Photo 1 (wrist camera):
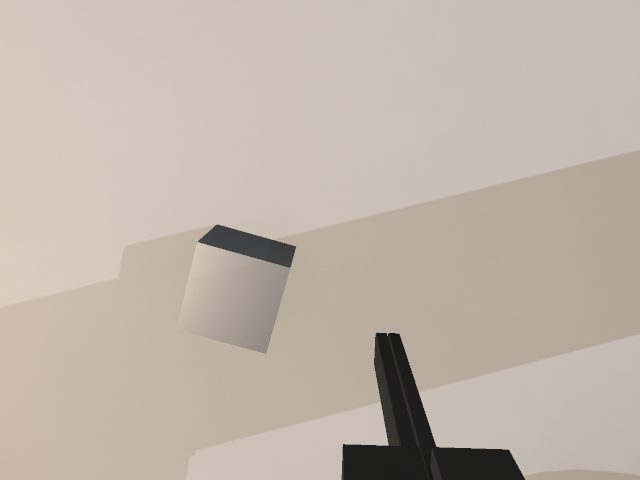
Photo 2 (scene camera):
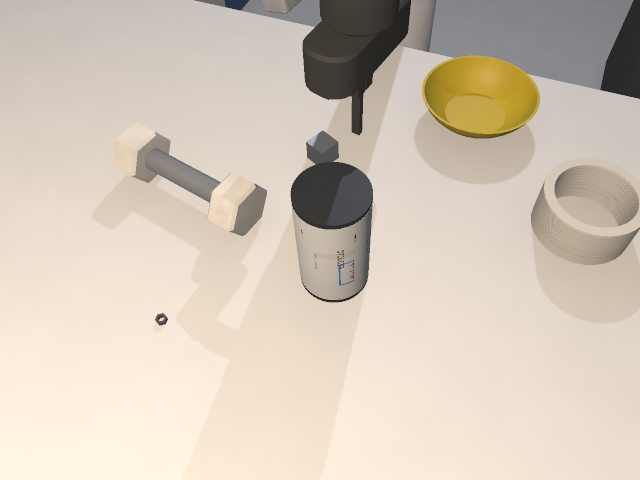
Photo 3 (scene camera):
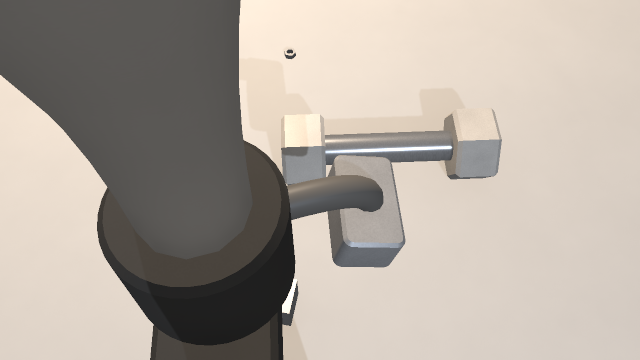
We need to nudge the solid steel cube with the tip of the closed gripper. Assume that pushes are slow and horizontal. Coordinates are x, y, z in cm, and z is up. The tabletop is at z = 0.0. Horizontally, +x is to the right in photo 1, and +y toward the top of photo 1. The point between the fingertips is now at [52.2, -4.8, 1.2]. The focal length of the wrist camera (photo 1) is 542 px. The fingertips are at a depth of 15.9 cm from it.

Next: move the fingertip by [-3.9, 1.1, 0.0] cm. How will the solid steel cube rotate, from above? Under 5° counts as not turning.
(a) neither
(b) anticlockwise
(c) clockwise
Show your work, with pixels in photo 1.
The push goes from [386, 348] to [251, 310].
In photo 1, it goes mostly left.
The center of mass is at [240, 285].
The push's line passes below the center of mass.
Pushing left, below the center of mass, turns it clockwise.
Answer: c
